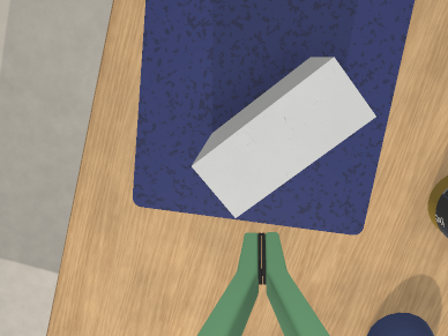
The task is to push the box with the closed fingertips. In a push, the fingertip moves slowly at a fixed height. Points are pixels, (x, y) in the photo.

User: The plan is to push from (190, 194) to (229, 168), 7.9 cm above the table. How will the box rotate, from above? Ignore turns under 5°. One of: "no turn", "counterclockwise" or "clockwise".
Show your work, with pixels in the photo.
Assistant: In the photo, it goes mostly right.
The center of mass is at (278, 126). Projected to the push's height, it's at (280, 135).
The push's line passes through the center of mass.
Pushing right, through the center of mass, slides it with almost no turn.
Answer: no turn
